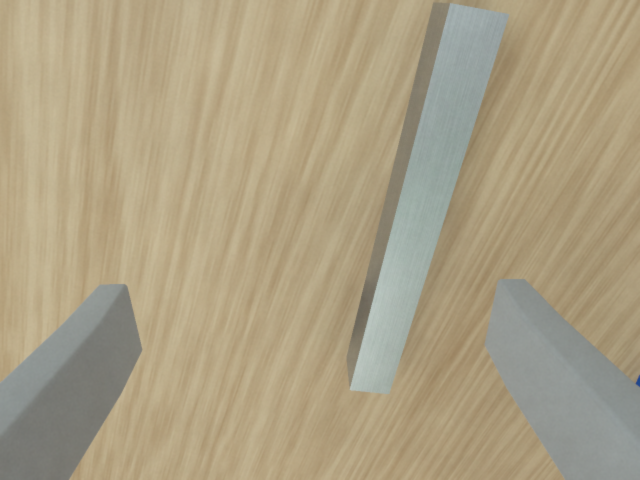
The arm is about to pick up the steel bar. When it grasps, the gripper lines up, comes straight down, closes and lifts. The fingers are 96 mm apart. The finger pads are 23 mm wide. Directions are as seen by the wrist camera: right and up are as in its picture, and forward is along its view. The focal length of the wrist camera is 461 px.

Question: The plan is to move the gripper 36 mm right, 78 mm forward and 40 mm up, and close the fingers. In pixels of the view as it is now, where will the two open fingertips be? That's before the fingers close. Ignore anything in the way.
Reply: (289, 197) and (507, 194)

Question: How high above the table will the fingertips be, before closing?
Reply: 10 mm

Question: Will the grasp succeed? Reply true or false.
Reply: true

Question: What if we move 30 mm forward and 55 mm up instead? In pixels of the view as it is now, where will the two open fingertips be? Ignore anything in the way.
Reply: (171, 138) and (457, 135)

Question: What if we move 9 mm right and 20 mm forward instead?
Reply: (191, 308) and (497, 304)

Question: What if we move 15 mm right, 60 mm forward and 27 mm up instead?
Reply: (232, 226) and (471, 224)

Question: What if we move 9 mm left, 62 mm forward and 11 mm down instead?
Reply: (174, 321) and (412, 317)

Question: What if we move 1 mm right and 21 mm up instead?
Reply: (138, 241) and (494, 237)

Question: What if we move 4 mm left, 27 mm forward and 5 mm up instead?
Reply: (154, 290) and (447, 287)

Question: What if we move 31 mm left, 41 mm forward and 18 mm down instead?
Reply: (94, 351) and (362, 347)

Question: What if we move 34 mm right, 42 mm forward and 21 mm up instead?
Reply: (277, 241) and (543, 238)
